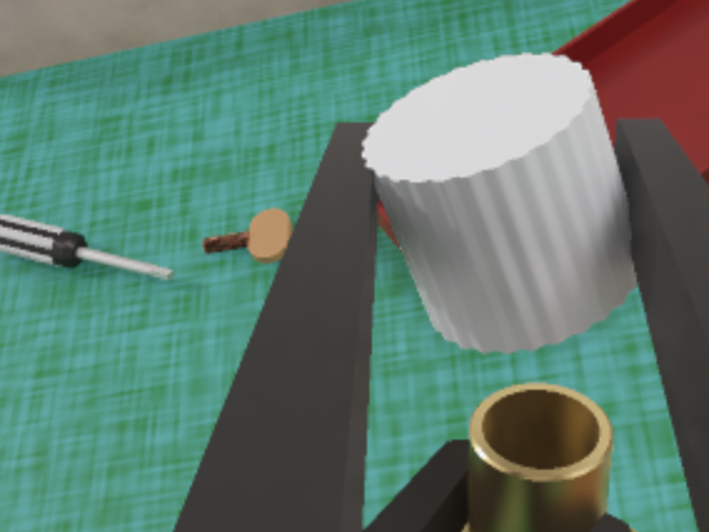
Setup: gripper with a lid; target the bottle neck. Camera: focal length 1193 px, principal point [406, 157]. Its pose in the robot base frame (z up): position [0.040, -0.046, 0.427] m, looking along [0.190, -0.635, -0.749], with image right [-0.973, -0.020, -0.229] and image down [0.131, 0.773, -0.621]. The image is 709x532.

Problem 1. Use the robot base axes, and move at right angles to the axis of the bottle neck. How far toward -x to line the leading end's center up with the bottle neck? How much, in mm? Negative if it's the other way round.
1

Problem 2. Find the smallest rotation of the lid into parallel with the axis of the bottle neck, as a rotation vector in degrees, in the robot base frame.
[2, -17, -7]

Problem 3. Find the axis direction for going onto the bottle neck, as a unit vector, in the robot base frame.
[0.19, 0.38, -0.91]

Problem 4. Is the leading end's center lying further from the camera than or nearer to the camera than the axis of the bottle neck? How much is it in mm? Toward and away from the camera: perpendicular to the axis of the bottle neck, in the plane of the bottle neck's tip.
further, 4 mm

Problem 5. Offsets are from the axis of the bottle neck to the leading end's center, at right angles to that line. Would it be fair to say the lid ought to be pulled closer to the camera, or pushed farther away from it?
pulled

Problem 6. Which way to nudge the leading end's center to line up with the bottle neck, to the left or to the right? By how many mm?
right, 1 mm

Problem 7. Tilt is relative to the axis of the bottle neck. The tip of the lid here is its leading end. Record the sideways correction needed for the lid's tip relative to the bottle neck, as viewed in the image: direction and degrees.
Left, 18°

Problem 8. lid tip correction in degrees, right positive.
-18

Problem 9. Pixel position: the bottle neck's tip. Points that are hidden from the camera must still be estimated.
[540, 427]

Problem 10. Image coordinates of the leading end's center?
[534, 278]

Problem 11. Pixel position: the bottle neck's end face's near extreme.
[539, 478]

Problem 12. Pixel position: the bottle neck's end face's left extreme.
[469, 422]

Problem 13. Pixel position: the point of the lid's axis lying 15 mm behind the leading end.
[487, 150]

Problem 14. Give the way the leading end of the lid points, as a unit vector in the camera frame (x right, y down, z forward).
[0.33, 0.83, 0.45]

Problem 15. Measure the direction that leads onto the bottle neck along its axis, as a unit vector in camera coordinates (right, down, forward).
[0.02, 0.88, 0.48]

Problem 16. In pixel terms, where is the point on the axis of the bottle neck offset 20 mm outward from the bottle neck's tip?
[548, 261]

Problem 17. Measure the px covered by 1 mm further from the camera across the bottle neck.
6.7

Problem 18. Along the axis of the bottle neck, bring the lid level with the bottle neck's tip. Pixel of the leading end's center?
[529, 401]

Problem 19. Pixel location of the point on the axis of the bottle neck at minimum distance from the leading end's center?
[546, 303]

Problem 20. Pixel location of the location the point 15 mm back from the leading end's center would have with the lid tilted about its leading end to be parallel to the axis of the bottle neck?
[539, 142]
